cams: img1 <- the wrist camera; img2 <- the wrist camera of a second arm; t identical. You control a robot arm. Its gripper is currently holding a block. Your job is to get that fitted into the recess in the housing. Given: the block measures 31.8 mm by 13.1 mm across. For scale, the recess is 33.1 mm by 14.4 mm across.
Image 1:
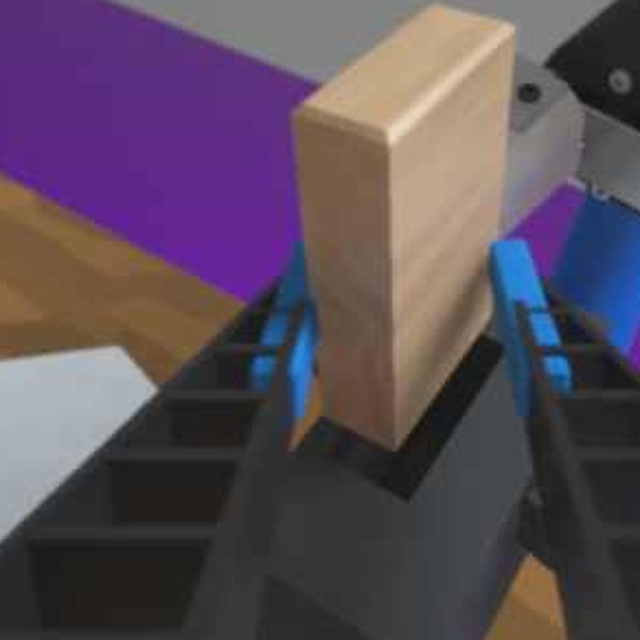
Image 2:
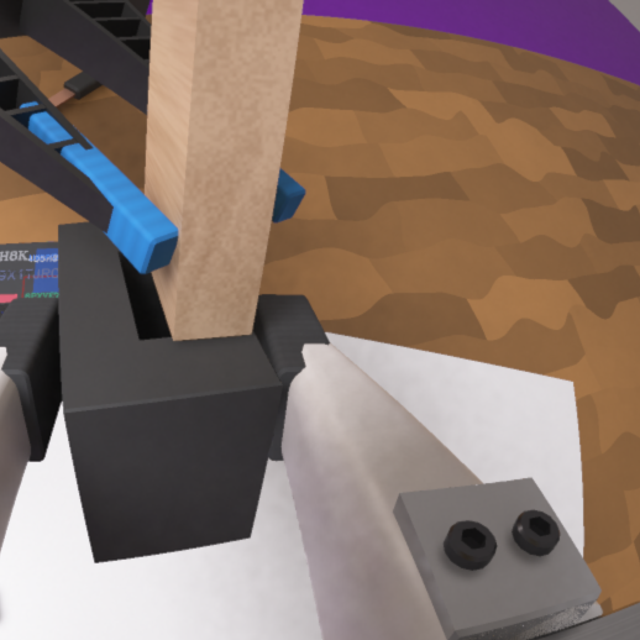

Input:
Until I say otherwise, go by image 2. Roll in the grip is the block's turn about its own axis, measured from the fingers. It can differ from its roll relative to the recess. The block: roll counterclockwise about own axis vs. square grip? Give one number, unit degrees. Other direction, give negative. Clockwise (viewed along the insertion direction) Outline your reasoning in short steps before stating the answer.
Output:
Across its tip, its midline runs from [161, 291] to [219, 287]
Square in the fingers, that would run from [168, 299] to [211, 279]
So it's rolled about 31° clockwise
So: -31

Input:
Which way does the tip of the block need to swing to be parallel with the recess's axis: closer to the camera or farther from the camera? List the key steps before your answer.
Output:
If it were straight, the block would be seen about 60° from end-on
It's seen about 57° from end-on
Its back end leans 60 - 57 = 3° closer to the camera, so its tip points farther from the camera
So: Closer

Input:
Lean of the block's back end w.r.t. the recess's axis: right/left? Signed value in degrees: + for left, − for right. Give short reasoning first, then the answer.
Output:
Tip at [190, 289]
30 mm back along its center line: [204, 131]
If it were straight, that would be at [195, 129]
The difference has a component of 8.3 px right
At about 6.31 px/mm, that's 8.3 / 6.31 = 1.3 mm
Its back end leans asin(1.3 / 30) = 2° that way, so its tip points left
So: -2

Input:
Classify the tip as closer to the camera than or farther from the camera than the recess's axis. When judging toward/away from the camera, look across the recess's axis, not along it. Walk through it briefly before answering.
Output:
Image 2: tip at [190, 289], recess at [164, 286]
Image 1: tip at [411, 366], recess at [423, 398]
Let g be the gap along the axis, d the offset away from image 2's camera, and s the offset to the right in image 2
s ≈ 5.0 mm
In image 2 it looks -0.5 mm out along the axis: 0.86 g + 0.5 d - 0.01 s = -0.5
In image 1 it looks 4.9 mm out along the axis: 0.58 g - 0.62 d + 0.53 s = 4.9
Solving: g = 1.0 mm, d = -2.7 mm
So: Closer

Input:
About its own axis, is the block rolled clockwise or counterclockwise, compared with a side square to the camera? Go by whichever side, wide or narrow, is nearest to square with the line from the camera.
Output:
Counterclockwise

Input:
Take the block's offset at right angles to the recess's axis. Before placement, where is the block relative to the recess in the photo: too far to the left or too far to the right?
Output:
It's too far to the right.

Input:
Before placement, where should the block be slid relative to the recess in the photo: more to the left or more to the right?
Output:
It should be slid more to the left.

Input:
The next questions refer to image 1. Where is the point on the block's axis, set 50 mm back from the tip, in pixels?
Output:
[412, 104]

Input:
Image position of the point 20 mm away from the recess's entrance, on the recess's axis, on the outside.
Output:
[425, 315]

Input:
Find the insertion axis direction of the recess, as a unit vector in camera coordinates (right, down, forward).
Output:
[-0.01, 0.74, 0.67]

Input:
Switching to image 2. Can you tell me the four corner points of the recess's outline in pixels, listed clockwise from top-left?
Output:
[117, 251], [182, 246], [224, 331], [139, 340]

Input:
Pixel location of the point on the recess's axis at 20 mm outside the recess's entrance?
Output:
[164, 187]

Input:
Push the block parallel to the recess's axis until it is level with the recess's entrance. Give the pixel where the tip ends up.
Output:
[190, 293]

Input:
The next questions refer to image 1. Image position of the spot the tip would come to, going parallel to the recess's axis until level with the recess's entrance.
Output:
[411, 370]

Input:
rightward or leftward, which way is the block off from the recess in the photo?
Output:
leftward
